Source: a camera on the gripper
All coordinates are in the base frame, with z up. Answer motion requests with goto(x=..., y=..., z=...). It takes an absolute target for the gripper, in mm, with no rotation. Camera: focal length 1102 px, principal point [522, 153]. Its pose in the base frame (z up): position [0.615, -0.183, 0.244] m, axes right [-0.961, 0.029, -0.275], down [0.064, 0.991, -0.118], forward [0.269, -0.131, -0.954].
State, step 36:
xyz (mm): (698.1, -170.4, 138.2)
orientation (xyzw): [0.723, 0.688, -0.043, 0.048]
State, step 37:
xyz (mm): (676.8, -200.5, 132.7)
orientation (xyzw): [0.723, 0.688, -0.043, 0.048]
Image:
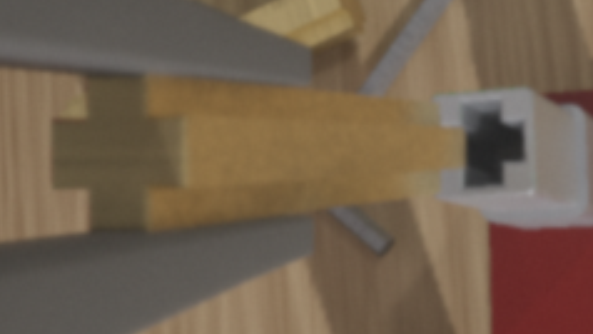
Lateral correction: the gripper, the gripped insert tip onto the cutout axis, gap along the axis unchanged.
goto(x=671.7, y=-203.0, z=132.7)
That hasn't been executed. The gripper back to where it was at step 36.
goto(x=698.1, y=-170.4, z=138.2)
